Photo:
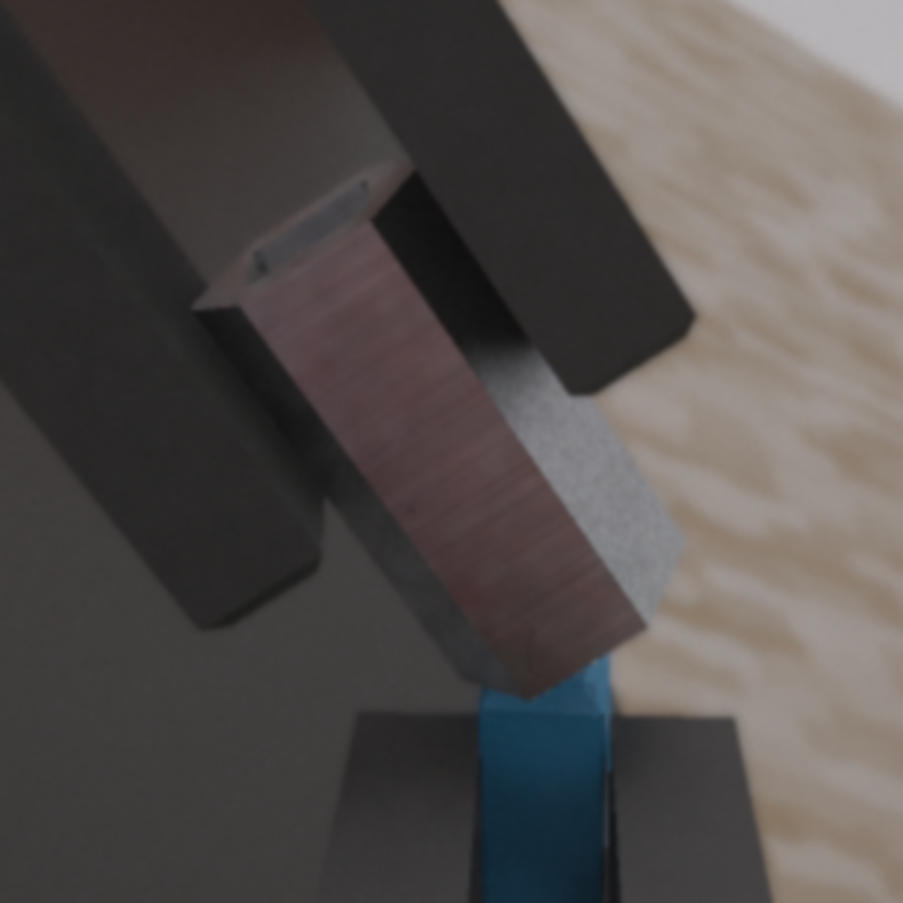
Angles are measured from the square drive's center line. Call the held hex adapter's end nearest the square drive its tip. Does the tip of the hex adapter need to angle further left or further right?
Further left
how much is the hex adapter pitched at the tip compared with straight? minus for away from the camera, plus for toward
+2°
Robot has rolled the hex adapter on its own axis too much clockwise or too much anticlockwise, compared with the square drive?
anticlockwise
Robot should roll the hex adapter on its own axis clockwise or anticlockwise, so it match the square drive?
clockwise
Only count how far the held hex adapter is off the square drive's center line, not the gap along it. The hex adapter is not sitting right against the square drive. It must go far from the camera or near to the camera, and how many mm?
Far from the camera, by 2.1 mm.
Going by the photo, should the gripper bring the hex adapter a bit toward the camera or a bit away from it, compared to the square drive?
A bit away from the camera, 2.1 mm.
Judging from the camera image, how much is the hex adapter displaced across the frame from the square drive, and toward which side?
2.2 mm toward the right
